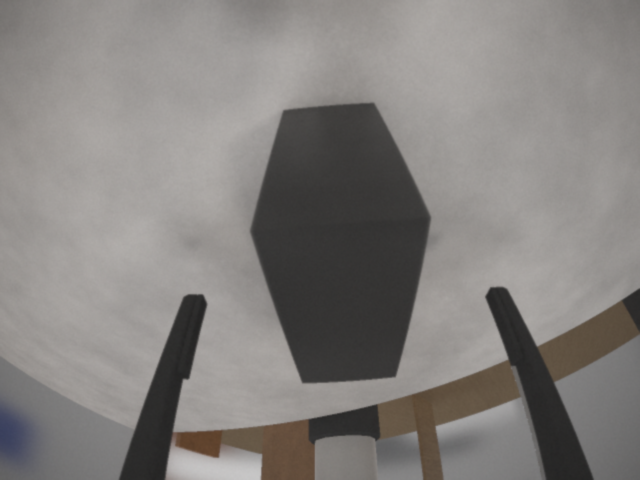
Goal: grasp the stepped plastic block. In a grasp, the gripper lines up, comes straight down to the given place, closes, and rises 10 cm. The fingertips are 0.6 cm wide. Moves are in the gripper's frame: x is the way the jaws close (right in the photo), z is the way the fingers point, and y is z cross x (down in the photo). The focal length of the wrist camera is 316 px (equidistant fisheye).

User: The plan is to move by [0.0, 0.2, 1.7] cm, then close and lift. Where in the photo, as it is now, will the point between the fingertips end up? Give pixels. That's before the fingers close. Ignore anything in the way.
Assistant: [347, 266]

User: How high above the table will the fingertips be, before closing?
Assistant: 2.4 cm

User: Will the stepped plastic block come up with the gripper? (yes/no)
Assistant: yes

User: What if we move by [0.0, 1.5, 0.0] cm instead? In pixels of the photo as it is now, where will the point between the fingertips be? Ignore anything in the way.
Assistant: [349, 323]

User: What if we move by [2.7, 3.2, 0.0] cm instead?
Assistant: [410, 342]

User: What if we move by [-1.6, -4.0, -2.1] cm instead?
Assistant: [287, 260]
